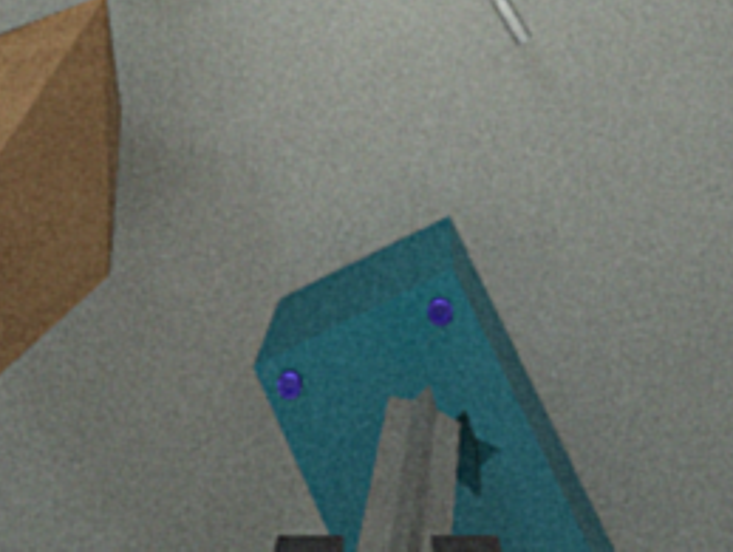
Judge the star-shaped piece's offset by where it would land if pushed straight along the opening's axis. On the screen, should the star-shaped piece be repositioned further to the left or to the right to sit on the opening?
It should be repositioned further to the right.
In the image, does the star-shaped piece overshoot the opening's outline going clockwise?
Yes.
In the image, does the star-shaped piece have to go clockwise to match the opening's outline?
No.
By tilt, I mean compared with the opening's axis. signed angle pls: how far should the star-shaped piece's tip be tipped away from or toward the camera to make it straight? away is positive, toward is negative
+3°
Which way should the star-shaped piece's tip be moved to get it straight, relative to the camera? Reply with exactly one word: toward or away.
away
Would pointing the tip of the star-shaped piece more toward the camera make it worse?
Yes
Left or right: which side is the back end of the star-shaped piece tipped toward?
Left
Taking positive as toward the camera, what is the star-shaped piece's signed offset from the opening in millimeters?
+12.9 mm
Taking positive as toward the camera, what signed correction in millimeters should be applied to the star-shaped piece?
-12.9 mm
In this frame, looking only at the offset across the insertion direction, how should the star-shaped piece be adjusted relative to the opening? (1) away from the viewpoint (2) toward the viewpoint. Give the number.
1
